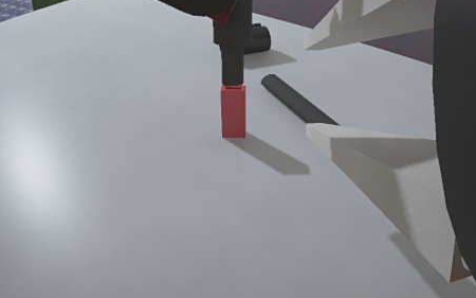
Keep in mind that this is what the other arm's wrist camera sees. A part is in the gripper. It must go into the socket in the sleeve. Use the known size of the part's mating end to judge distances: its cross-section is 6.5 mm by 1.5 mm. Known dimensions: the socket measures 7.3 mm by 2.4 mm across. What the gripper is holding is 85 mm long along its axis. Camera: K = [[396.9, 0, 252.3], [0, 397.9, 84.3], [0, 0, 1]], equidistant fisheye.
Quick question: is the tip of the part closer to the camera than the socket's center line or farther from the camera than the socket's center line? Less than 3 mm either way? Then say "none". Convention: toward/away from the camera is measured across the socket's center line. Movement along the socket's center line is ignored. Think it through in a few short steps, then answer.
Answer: Leading end at [233, 84], socket at [233, 87]
Gap along the axis ≈ 27.2 mm
Pushed straight in, it lands at [234, 157]
Its miss has a component of 69.0 px closer to the camera
Scale that way ≈ 1.45 px/mm
Offset = 69.0 / 1.45 = 47.6 mm
=> Closer

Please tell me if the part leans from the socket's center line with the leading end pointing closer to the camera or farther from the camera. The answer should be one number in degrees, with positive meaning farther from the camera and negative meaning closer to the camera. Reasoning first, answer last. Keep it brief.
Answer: If it were straight, the part would be seen about 62° from end-on
It's seen about 64° from end-on
Its back end leans 64 - 62 = 2° farther from the camera, so its leading end points closer to the camera
=> -2
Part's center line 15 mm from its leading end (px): [232, 35]
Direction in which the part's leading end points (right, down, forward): [-0.01, 0.90, 0.43]
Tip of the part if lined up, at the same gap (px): [232, 28]
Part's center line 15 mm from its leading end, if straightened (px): [232, 36]
